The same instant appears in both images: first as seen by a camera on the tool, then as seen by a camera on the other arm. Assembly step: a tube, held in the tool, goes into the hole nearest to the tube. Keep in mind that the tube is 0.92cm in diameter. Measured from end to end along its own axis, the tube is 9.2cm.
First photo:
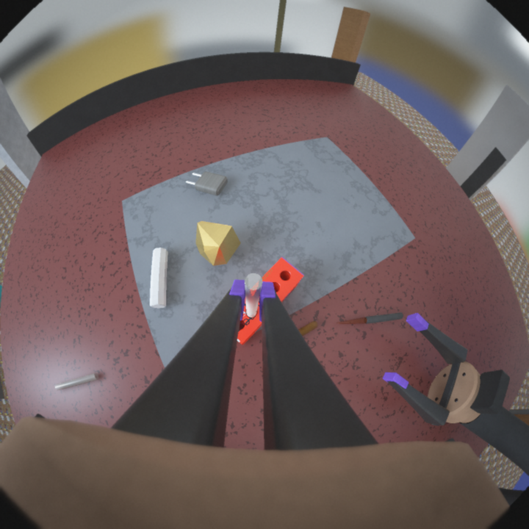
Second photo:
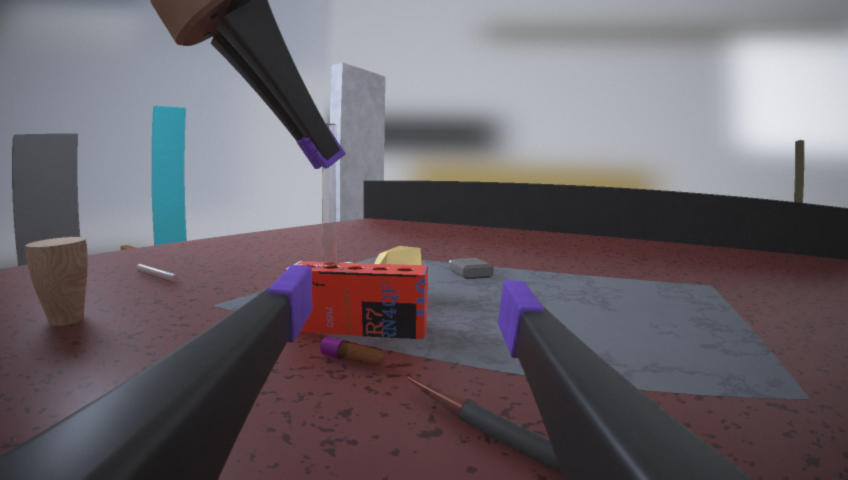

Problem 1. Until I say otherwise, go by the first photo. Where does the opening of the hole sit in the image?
x=251, y=311
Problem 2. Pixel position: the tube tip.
x=251, y=312
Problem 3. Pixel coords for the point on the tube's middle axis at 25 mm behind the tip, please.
x=251, y=307
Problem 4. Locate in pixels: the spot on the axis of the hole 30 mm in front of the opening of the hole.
x=251, y=305
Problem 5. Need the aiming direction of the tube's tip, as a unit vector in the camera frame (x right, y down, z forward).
[-0.07, 0.39, 0.92]
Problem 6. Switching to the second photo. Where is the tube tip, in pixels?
x=329, y=263
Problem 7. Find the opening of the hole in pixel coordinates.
x=331, y=266
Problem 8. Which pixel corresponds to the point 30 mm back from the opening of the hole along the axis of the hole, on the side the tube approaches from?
x=330, y=222
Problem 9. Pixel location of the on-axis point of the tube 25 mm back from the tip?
x=329, y=226
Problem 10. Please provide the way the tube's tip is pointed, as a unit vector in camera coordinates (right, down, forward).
[-0.01, 0.99, 0.14]
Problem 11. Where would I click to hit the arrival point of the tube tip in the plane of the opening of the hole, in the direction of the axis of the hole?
x=329, y=267
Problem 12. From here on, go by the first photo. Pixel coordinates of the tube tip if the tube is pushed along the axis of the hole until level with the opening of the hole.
x=251, y=313
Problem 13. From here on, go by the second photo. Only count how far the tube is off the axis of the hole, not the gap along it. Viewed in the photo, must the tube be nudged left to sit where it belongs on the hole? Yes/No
No
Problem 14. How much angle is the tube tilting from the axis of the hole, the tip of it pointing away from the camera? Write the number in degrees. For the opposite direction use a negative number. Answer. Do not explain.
0
